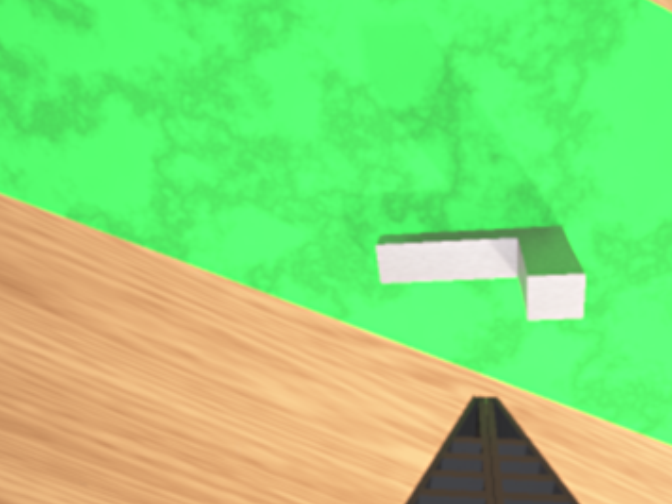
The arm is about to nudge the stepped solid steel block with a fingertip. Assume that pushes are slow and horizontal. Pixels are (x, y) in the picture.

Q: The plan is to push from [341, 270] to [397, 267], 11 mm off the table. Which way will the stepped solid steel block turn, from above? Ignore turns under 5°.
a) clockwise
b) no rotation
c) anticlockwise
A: b
